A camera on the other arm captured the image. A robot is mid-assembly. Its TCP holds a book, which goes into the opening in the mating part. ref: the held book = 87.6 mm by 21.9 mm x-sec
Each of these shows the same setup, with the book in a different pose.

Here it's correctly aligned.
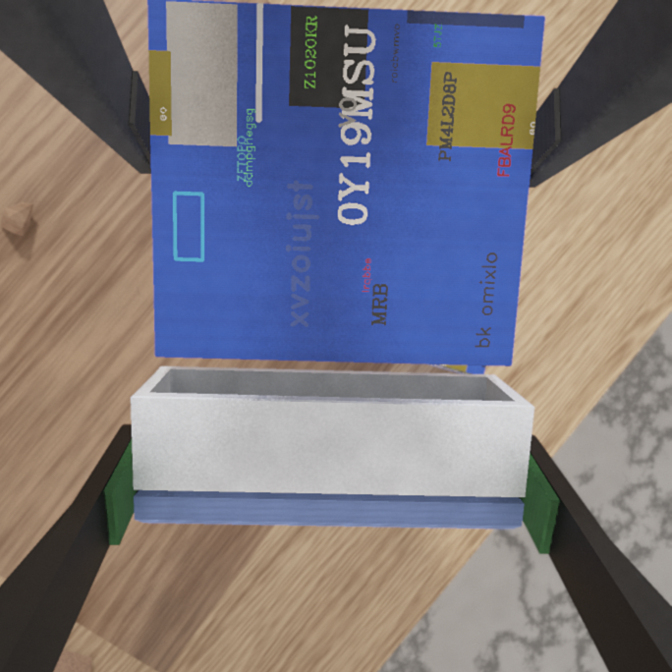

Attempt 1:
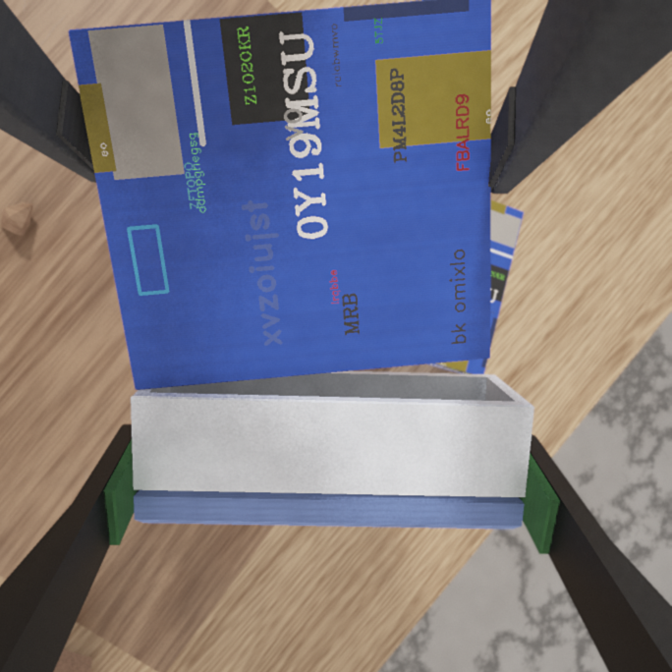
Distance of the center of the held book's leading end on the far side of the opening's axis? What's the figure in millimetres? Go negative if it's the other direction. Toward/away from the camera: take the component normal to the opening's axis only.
-0.4
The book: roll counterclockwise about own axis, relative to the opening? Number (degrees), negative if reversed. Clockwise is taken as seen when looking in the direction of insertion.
0
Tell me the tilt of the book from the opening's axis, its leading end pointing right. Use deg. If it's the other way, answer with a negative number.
6
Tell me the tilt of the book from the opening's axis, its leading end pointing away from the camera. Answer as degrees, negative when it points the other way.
7
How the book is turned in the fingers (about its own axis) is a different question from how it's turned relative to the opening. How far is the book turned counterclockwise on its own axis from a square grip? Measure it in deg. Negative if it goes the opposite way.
8

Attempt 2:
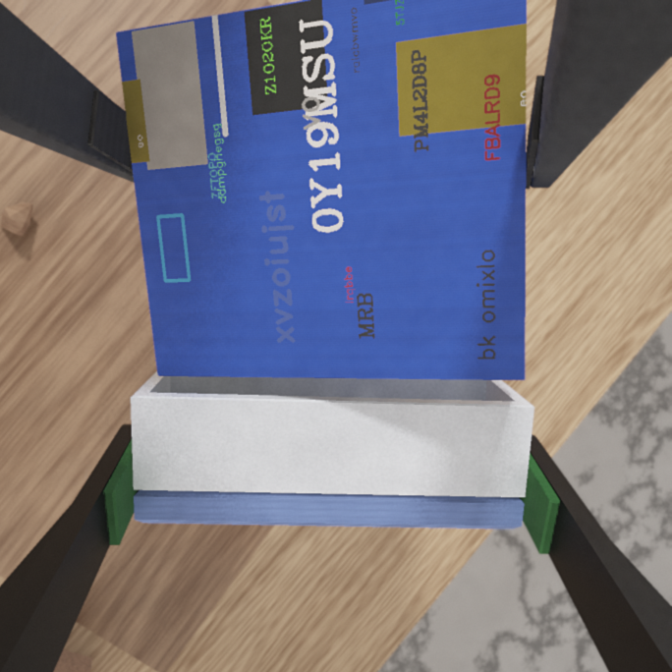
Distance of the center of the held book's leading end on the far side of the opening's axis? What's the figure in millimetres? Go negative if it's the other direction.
-9.8
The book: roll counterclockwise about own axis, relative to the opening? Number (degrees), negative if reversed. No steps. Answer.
-18
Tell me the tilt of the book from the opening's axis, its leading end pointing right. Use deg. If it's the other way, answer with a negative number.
6
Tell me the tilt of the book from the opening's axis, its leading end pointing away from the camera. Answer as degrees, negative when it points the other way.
1
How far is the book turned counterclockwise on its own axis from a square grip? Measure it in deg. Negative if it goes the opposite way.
0

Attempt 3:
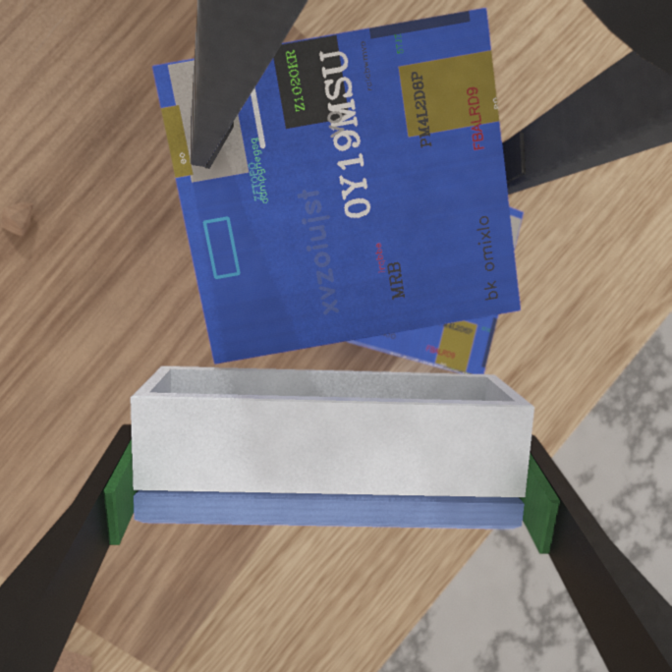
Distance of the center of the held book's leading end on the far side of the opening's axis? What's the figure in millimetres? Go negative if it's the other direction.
23.7
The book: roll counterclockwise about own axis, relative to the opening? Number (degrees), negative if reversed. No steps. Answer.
0
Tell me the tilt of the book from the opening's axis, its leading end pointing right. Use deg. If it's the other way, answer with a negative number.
12
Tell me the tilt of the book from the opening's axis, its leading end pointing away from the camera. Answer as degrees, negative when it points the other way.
0
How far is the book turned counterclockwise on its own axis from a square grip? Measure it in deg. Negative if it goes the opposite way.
-20

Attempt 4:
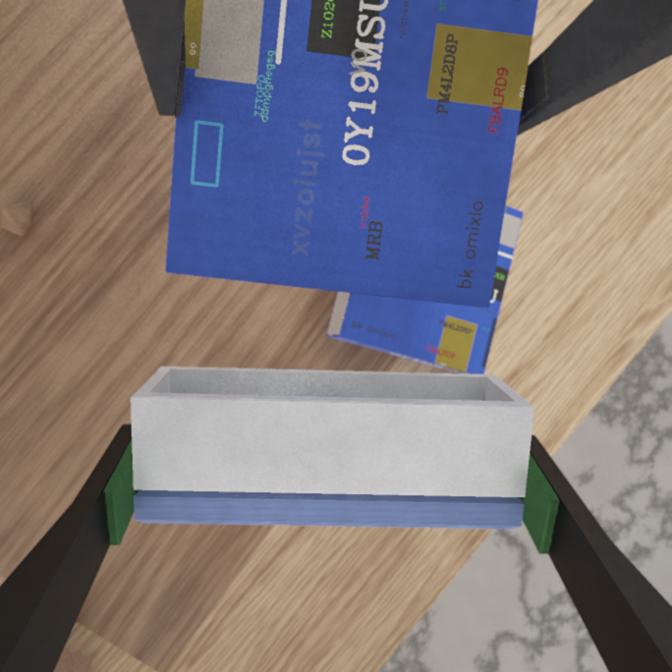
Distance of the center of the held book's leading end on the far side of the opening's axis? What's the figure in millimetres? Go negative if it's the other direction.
17.8
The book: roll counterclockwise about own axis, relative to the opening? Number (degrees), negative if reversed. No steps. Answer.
0
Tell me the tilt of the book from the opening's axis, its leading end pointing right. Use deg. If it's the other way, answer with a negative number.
-5
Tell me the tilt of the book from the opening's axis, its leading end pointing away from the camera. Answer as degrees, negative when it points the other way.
-2
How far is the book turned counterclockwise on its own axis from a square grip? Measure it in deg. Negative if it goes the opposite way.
-14
